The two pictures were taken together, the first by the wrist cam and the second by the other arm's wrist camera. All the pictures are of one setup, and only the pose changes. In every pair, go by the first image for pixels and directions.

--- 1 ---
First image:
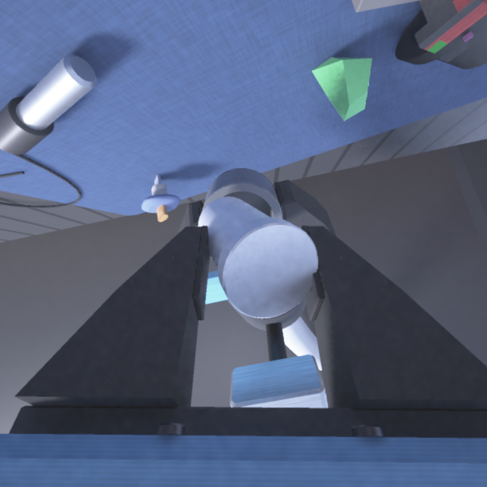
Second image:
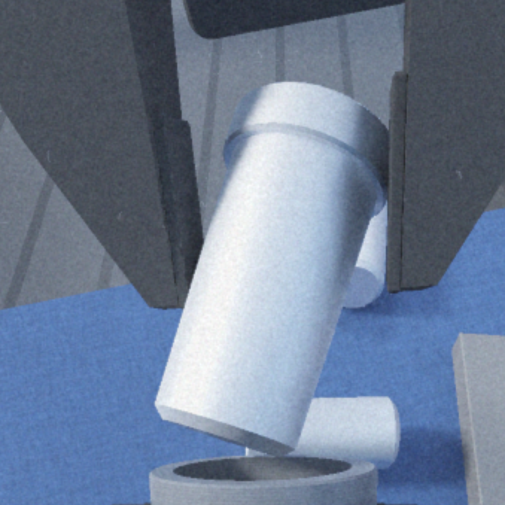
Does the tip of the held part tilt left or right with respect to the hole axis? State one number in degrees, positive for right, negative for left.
-17
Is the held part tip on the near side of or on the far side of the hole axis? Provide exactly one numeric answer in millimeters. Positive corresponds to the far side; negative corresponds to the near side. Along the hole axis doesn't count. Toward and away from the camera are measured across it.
-1.1

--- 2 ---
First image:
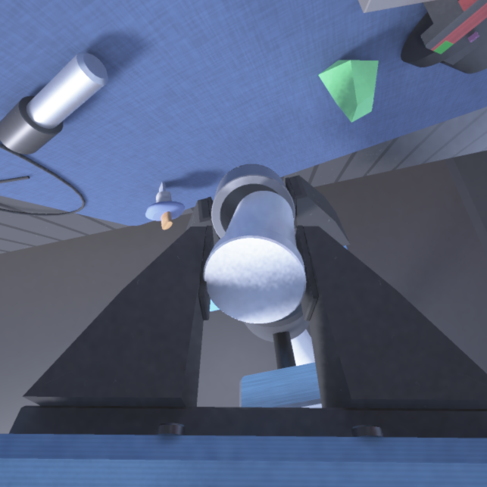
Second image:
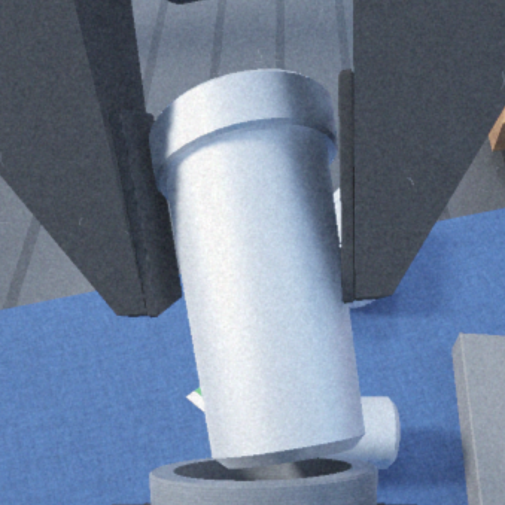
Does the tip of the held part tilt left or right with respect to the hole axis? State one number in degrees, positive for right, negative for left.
8
